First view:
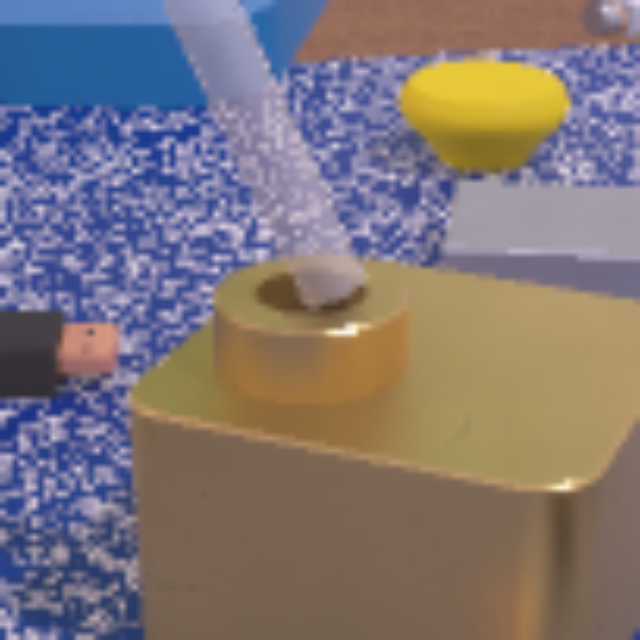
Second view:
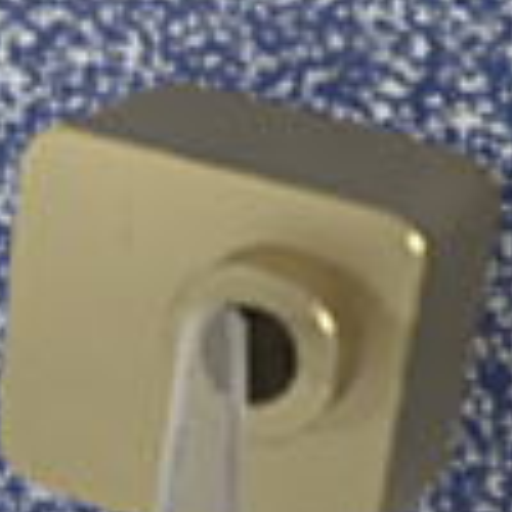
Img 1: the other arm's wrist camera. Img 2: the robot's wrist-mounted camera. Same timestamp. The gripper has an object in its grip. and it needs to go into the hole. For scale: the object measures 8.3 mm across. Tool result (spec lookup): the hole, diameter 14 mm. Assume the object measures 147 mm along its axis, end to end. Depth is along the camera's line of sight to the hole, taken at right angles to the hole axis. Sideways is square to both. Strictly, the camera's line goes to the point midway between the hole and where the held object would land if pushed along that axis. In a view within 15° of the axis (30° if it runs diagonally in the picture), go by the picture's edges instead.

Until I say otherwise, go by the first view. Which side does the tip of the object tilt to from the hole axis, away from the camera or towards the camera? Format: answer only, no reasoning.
Towards
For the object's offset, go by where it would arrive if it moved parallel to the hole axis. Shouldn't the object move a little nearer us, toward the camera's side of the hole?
No
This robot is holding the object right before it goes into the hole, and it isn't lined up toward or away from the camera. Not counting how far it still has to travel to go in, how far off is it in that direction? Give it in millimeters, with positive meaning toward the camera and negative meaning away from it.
+4 mm
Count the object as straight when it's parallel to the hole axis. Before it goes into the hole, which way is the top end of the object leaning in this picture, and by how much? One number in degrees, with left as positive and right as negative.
23°
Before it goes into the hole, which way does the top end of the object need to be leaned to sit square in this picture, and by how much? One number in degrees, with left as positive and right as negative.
-23°
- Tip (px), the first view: (335, 289)
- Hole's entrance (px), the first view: (311, 292)
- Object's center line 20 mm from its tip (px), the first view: (267, 145)
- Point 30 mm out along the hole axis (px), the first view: (308, 61)
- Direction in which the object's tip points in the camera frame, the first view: [0.40, 0.86, 0.33]
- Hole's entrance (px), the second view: (248, 355)
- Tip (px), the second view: (214, 333)
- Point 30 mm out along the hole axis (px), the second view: (142, 436)
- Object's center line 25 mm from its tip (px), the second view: (209, 397)
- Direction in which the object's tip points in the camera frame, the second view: [0.00, -0.41, 0.91]
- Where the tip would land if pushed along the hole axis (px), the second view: (220, 329)
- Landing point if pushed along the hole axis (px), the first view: (335, 304)
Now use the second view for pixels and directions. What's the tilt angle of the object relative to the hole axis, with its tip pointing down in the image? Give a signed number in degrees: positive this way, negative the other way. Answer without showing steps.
-13
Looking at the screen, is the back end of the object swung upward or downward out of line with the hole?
downward
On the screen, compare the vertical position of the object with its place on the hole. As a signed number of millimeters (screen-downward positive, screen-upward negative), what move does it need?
+5 mm
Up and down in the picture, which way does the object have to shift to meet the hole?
Down
